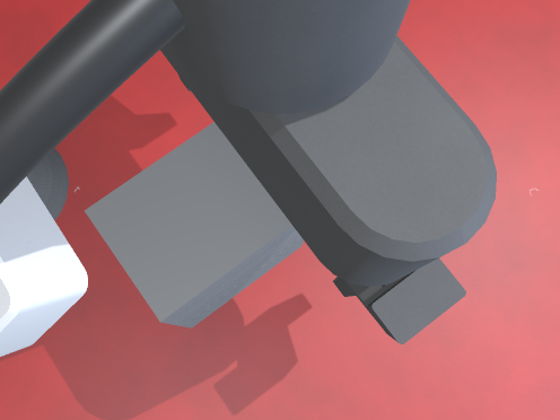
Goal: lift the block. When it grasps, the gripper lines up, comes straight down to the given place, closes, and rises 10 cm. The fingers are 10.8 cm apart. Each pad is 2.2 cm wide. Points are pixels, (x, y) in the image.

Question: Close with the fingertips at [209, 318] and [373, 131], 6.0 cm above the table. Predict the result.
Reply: A finger hits the block on the way in.
